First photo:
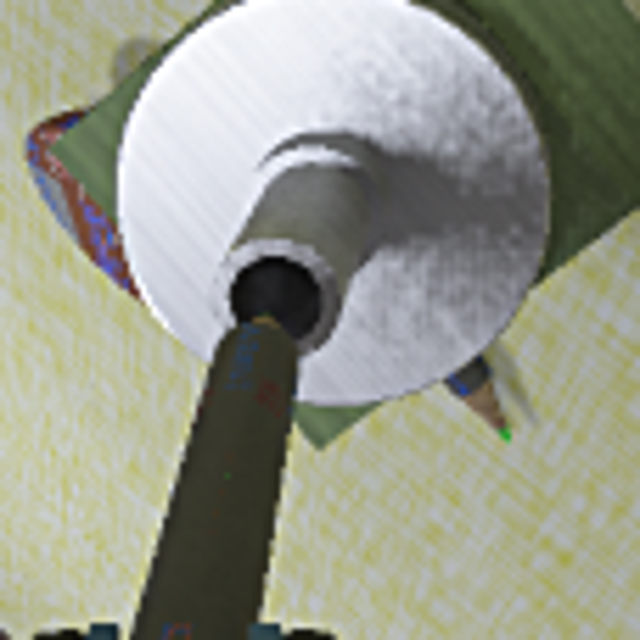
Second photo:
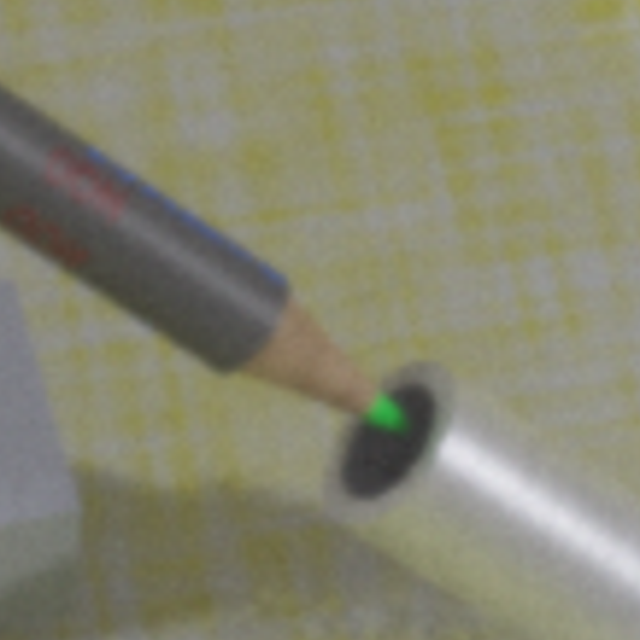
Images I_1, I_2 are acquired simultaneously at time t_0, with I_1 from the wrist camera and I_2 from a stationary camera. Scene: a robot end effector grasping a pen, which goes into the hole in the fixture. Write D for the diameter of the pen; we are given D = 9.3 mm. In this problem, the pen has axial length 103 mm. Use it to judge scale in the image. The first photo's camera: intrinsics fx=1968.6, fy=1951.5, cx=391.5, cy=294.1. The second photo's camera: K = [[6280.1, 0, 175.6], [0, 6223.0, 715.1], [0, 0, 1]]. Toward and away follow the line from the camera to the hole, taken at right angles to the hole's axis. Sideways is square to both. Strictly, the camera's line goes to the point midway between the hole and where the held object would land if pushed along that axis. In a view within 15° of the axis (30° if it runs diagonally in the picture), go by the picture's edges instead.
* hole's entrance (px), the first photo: x=275, y=301
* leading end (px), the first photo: x=267, y=316
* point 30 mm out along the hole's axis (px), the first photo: x=236, y=390
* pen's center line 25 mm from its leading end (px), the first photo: x=250, y=390
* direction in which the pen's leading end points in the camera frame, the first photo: [0.01, -0.29, 0.96]
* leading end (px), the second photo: x=405, y=427
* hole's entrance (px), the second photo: x=388, y=442
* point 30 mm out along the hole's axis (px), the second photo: x=109, y=258
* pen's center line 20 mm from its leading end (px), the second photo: x=215, y=300
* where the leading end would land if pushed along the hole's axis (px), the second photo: x=406, y=428
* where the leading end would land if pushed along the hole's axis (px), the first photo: x=267, y=316
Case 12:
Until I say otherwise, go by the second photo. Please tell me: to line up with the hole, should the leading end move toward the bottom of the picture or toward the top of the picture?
down
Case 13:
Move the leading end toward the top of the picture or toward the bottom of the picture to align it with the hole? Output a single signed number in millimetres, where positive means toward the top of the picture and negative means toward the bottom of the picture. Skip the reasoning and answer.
-2
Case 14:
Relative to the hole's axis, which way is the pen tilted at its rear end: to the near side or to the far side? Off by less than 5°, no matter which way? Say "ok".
ok
